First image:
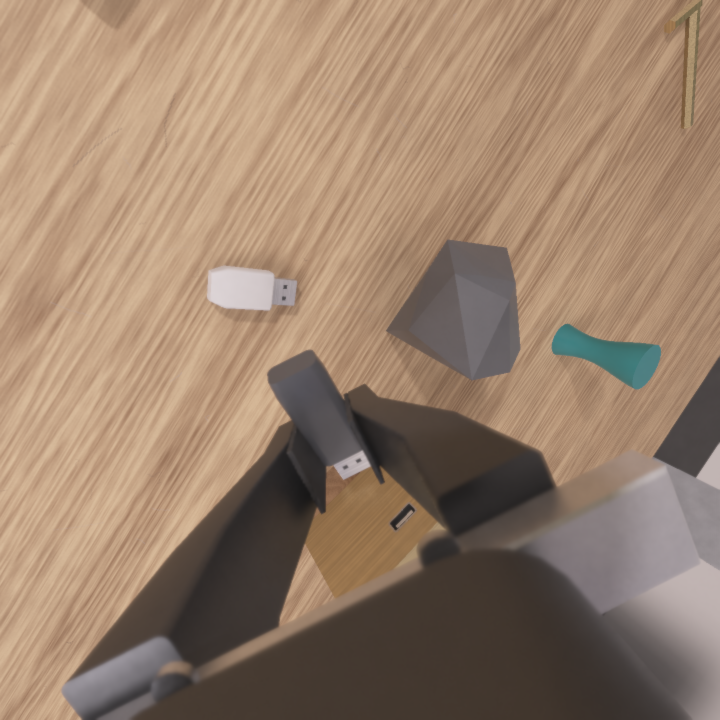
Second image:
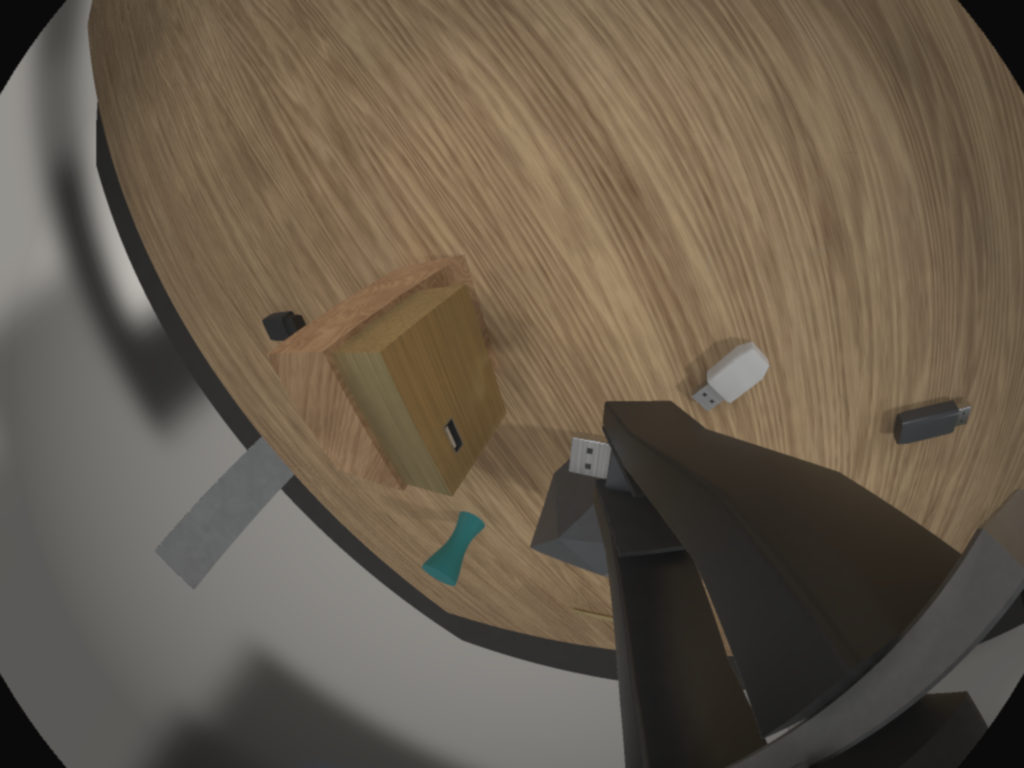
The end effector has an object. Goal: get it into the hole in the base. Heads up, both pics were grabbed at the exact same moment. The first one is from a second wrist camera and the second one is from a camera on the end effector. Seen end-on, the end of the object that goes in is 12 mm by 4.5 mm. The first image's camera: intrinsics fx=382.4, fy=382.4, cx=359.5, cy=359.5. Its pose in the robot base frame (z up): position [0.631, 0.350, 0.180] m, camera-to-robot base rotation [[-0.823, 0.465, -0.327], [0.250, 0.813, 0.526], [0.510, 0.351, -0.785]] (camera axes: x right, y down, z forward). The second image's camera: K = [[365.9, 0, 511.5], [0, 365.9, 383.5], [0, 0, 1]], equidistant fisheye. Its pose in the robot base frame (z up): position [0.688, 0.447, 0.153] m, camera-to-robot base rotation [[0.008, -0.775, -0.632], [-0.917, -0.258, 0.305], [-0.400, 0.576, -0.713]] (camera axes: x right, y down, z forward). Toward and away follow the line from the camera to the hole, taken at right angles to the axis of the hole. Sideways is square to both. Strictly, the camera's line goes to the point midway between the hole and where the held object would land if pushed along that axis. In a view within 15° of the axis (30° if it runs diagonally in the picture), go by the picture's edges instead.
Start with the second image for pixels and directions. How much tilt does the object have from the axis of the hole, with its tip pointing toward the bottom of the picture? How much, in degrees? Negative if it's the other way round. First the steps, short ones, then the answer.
Tip at (572, 451)
10 mm back along its center line: (604, 457)
If it were straight, that would be at (604, 454)
The difference has a component of 2.8 px toward the bottom of the picture
At about 3.41 px/mm, that's 2.8 / 3.41 = 0.8 mm
Its back end leans asin(0.8 / 10) = 5° that way, so its tip points toward the top of the picture
Answer: -5
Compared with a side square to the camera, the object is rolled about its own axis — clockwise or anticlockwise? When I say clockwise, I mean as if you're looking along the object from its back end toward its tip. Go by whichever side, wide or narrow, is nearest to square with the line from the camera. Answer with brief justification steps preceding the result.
Across its tip, its midline runs from (570, 468) to (573, 433)
Square to the camera, that would run from (568, 470) to (576, 431)
So it's rolled about 31° anticlockwise
Answer: anticlockwise
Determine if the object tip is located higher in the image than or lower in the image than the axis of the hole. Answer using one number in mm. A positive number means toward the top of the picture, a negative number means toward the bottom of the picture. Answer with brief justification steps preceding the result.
Tip at (572, 451), hole at (453, 435)
Gap along the axis ≈ 43.7 mm
Pushed straight in, it lands at (453, 436)
Its miss has a component of 0.1 px toward the bottom of the picture
Scale that way ≈ 2.81 px/mm
Offset = 0.1 / 2.81 = 0.0 mm
Answer: 0.0
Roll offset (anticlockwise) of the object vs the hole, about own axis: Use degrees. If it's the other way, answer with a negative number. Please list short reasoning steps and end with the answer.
Across its tip, its midline runs from (570, 468) to (573, 433)
Matched to the hole, that would run from (572, 464) to (572, 437)
So it's rolled about 17° clockwise
Answer: -17
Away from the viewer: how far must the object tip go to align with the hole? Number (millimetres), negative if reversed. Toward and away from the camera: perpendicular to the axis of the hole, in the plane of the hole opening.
0.0
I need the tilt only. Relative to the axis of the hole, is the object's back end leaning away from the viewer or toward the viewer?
away
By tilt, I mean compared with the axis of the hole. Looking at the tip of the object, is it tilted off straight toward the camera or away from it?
Toward
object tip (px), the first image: (356, 468)
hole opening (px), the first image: (402, 516)
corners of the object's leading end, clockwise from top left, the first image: (340, 471), (369, 457), (372, 465), (343, 480)
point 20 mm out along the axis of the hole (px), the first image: (383, 496)
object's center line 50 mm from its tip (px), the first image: (294, 371)
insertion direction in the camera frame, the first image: [0.46, 0.66, 0.59]
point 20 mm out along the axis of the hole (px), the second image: (503, 442)
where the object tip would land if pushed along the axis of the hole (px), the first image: (402, 516)
